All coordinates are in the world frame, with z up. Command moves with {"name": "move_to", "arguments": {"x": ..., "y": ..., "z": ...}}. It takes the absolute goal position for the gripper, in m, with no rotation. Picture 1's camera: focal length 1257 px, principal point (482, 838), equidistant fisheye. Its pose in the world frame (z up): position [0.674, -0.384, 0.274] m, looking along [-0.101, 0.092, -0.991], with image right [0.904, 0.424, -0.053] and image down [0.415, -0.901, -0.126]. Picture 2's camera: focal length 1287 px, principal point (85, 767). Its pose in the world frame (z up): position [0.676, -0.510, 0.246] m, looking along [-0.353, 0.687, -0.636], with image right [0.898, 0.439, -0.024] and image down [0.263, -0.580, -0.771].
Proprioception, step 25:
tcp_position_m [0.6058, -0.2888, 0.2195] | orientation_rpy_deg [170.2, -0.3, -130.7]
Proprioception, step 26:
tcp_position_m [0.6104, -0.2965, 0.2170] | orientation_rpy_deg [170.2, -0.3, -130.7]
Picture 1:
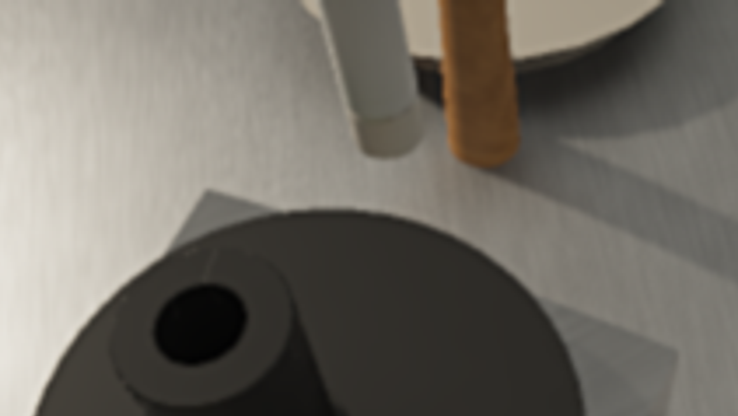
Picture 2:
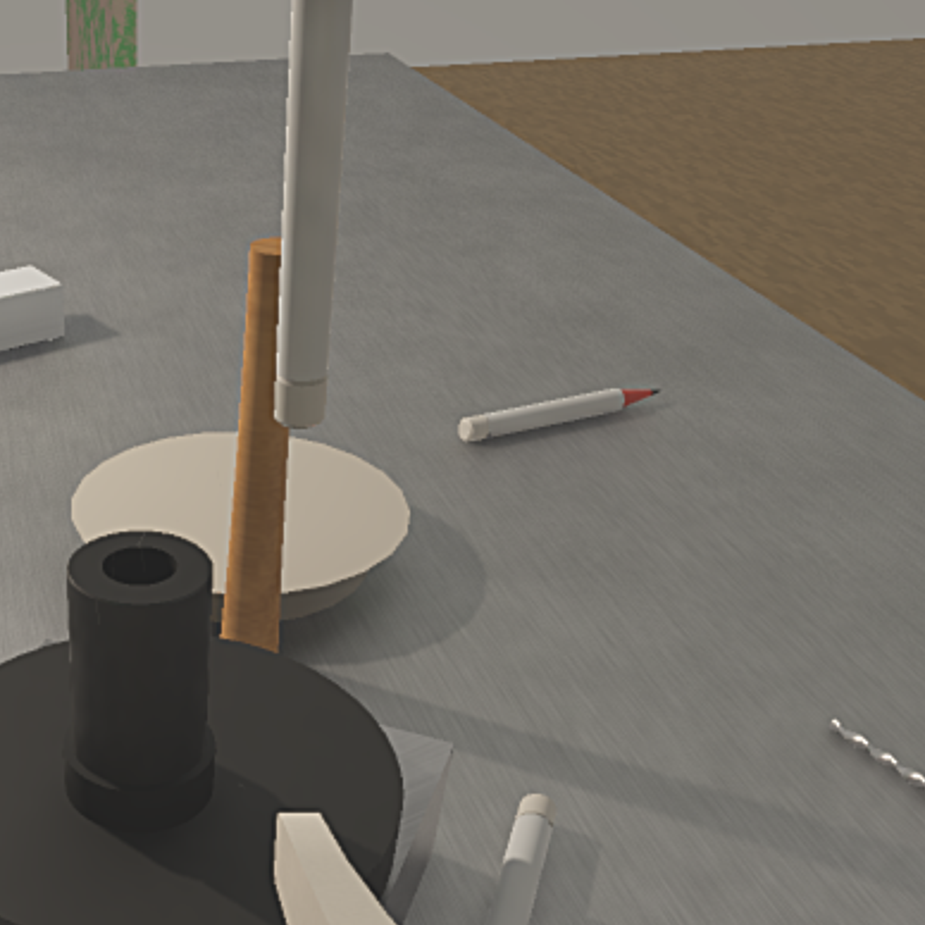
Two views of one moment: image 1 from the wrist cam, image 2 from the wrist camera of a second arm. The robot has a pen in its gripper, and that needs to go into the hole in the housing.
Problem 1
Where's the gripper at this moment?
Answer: [0.6104, -0.2965, 0.2170]
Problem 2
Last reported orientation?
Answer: [170.2, -0.3, -130.7]
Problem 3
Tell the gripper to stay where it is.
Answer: {"name": "move_to", "arguments": {"x": 0.6104, "y": -0.2965, "z": 0.2170}}
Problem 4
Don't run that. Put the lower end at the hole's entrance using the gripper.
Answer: {"name": "move_to", "arguments": {"x": 0.5899, "y": -0.3215, "z": 0.1955}}
